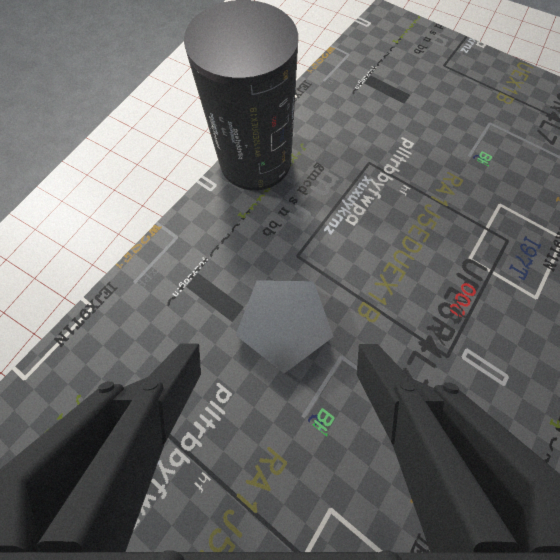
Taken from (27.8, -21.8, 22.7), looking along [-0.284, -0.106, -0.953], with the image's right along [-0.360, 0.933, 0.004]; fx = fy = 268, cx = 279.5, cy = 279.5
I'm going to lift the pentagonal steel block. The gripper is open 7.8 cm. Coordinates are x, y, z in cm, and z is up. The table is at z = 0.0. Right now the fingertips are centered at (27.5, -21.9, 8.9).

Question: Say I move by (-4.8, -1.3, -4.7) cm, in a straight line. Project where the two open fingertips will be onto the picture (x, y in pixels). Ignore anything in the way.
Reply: (232, 288) and (341, 289)

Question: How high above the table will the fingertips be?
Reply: 4.2 cm

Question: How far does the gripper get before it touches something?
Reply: All the way
